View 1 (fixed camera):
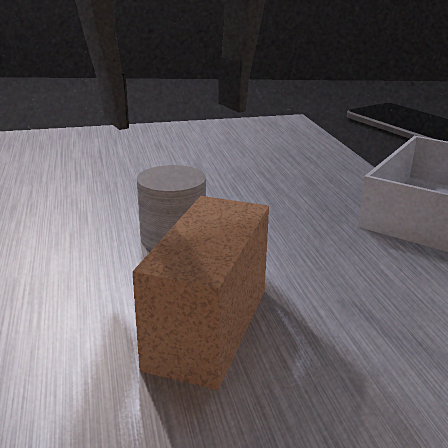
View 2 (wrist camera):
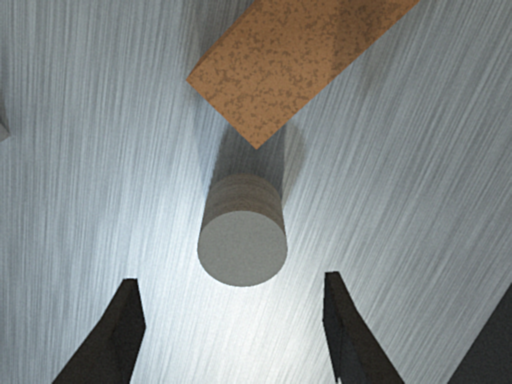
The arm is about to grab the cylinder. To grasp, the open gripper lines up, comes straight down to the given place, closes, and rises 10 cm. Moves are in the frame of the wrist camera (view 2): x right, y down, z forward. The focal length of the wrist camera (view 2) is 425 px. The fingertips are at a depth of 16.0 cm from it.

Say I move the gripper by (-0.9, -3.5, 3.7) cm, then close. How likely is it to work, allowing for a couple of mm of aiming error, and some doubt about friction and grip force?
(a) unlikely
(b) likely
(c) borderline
c

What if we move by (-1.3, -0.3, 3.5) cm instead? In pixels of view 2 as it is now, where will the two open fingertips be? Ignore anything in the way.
(133, 277) and (281, 271)

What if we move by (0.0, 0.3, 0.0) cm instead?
(142, 310) and (323, 304)

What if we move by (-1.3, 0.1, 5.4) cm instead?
(145, 276) and (280, 271)

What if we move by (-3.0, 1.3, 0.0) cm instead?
(62, 338) and (243, 331)

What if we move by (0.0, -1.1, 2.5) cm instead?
(156, 262) and (312, 257)

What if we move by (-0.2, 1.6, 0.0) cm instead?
(136, 347) and (317, 340)

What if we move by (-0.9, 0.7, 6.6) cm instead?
(157, 284) and (285, 280)

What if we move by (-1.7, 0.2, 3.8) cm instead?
(128, 285) and (274, 280)
